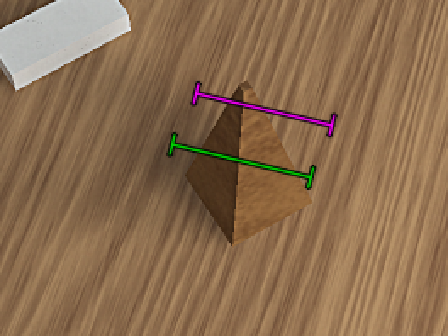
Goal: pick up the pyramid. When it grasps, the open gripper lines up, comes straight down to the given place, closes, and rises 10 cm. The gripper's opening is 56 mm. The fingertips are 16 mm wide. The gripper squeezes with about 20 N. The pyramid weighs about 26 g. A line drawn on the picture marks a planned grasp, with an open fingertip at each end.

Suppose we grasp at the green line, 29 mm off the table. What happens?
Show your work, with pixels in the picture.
Open fingertips: [172, 144] and [310, 177]
Way in: clear.
The fingers overlap it by 52 mm from their tips.
Width at the pads: 36 mm
Once gripped, the pads press on it about 15° from head-on.
Weight: about 26 g
Center of mass: [247, 163], 2 mm horizontally from the middle of where it's gripped
The pads can hold that.
Answer: It's held firmly, and lifts cleanly.
